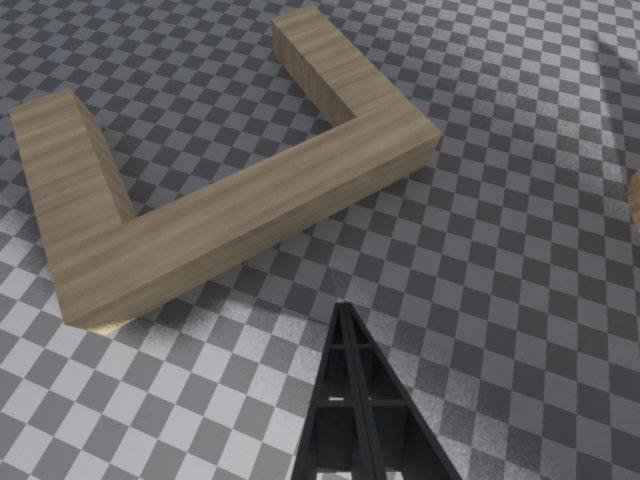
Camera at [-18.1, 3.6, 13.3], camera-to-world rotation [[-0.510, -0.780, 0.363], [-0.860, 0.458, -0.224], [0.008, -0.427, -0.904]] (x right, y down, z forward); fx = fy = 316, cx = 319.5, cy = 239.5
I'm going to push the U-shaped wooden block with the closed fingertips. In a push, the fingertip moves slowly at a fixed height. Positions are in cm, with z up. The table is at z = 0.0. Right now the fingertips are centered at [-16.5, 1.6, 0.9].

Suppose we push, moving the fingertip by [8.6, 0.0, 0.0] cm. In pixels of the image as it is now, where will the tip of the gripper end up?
[247, 165]

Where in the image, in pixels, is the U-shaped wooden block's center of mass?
[240, 157]

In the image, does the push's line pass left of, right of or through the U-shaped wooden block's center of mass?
Through it

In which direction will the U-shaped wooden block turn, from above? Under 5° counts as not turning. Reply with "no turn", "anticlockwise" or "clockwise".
no turn
